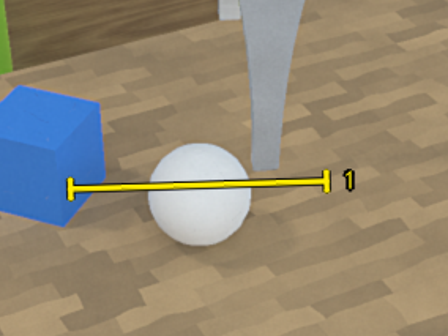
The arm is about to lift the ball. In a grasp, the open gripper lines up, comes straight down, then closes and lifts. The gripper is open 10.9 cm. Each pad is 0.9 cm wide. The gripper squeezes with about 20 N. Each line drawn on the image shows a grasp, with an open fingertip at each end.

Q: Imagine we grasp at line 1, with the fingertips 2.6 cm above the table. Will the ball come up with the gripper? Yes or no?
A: Yes
